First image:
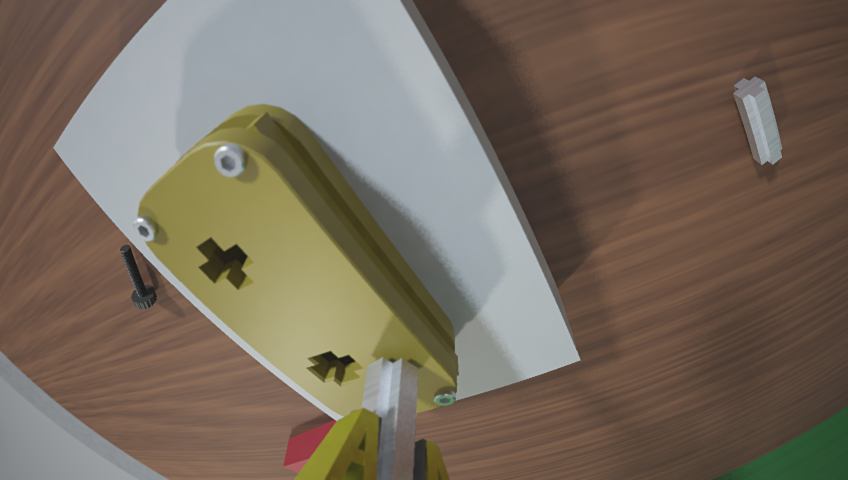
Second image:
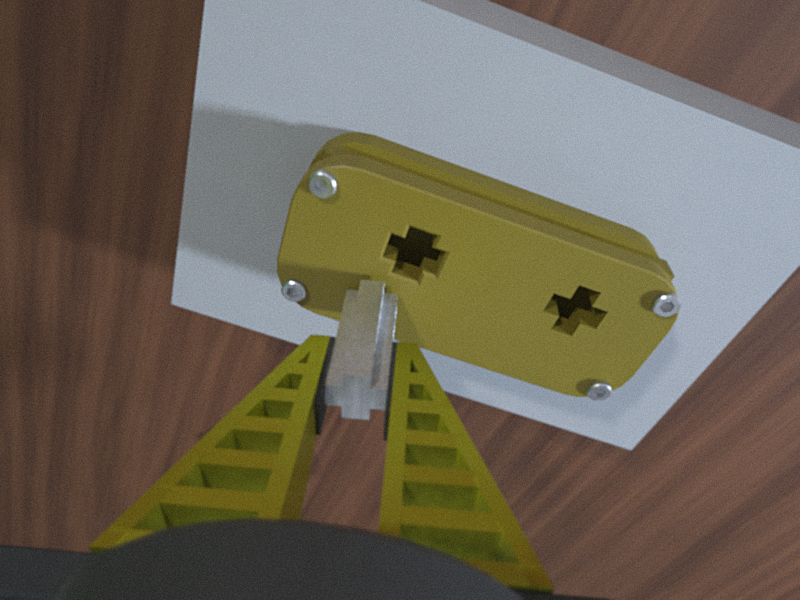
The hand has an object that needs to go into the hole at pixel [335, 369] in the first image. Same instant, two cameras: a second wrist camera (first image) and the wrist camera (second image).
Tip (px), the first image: (393, 372)
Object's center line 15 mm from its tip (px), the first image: (387, 428)
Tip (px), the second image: (371, 301)
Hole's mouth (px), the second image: (413, 256)
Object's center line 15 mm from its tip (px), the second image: (364, 345)
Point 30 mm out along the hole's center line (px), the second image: (398, 346)
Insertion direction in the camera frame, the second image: [0.10, -0.58, 0.81]
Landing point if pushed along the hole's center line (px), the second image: (373, 296)
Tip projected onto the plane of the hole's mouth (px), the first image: (393, 366)

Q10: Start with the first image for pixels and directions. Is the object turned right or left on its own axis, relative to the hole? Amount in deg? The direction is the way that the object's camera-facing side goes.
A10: Left, 15°

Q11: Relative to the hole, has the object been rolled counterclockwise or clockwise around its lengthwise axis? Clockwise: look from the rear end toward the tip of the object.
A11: Counterclockwise

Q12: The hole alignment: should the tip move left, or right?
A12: Left

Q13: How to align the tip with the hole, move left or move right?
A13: Left

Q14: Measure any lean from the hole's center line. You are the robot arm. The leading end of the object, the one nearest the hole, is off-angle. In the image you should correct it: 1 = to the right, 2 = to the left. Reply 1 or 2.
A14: 2

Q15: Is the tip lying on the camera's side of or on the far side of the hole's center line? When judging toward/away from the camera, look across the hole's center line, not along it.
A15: Camera's side

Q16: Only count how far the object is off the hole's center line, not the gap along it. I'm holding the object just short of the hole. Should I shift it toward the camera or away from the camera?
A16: I should shift it away from the camera.

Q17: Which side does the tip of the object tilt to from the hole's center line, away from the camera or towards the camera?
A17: Away

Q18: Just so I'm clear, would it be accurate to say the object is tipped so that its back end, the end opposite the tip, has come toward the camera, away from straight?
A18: Yes
